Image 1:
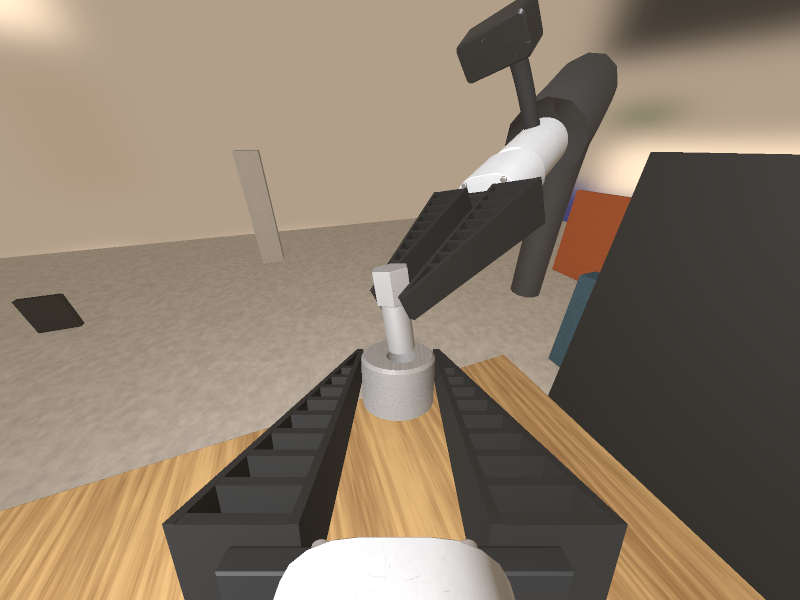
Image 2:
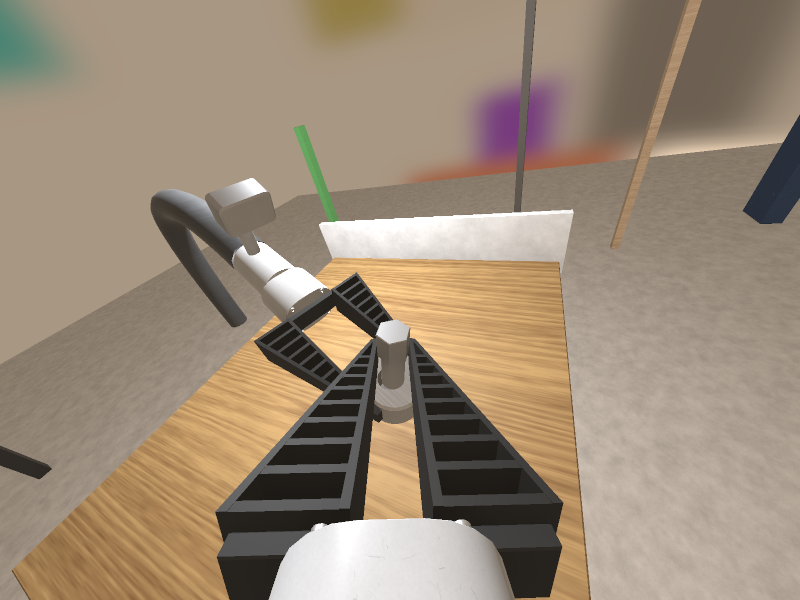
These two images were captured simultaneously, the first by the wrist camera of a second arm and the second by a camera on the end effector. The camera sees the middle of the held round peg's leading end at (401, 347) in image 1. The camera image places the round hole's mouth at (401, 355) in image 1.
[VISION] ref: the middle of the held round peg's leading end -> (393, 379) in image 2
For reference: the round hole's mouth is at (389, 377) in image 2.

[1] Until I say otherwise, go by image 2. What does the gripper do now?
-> Swing the held round peg's tail end 9° nearer to the camera, pivoting on its tip. Move the held round peg 3 mm to the left and 3 mm further from the camera. Then slide it straight in.
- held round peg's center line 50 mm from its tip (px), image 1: (390, 274)
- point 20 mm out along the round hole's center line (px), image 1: (401, 326)
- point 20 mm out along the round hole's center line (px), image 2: (388, 366)
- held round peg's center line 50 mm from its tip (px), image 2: (393, 335)
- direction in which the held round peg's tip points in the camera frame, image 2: [-0.02, 0.77, 0.64]
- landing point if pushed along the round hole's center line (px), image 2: (393, 381)
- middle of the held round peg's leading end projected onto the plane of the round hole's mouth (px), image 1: (401, 352)
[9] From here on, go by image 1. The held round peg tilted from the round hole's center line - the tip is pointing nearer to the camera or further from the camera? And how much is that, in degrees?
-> further, 5°
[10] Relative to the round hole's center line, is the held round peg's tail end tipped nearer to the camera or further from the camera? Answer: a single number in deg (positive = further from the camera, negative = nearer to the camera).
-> -5
